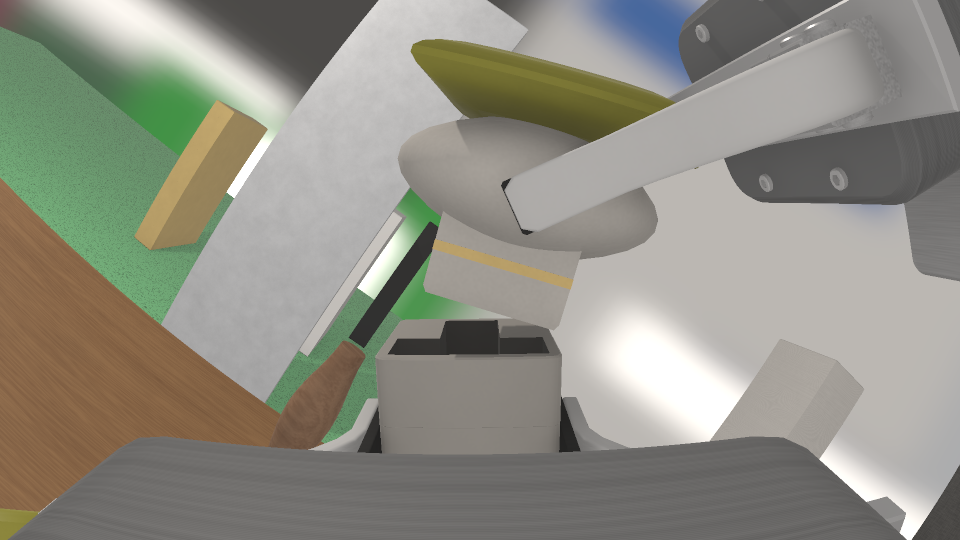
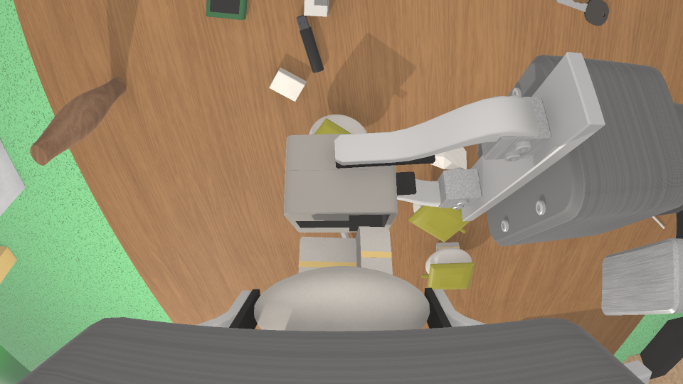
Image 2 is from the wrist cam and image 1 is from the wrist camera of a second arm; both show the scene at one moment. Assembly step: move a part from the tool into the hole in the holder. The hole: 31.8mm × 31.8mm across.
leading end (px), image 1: (495,300)
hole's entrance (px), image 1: (470,335)
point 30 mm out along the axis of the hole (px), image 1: (467,199)
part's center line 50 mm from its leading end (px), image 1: (557,83)
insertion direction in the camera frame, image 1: [0.01, 0.99, 0.11]
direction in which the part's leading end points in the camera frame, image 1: [-0.27, 0.95, 0.12]
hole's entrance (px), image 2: (341,224)
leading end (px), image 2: (341,243)
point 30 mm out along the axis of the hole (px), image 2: (342,308)
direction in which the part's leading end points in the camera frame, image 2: [-0.01, -0.85, 0.53]
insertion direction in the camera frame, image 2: [-0.01, -0.96, 0.27]
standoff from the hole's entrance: 7.7 mm
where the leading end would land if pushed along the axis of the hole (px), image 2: (340,221)
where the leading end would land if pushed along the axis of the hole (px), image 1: (495,334)
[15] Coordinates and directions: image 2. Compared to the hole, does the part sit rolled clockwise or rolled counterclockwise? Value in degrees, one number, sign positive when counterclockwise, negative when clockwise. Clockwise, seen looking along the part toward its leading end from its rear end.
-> -7.0
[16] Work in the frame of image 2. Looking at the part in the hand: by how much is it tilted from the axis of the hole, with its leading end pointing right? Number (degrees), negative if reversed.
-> -0.2
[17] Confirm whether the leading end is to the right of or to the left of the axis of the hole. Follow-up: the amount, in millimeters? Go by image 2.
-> left, 0.3 mm
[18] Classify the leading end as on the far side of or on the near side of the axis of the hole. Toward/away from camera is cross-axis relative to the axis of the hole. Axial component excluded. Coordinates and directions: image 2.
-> near side
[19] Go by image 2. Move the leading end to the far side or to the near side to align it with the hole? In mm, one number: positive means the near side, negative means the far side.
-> -5.7
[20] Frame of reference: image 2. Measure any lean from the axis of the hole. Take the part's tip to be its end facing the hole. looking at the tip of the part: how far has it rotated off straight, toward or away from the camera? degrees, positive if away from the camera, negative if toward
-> +16.5°
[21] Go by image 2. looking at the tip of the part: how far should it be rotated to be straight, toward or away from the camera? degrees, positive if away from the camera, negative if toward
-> -16.5°
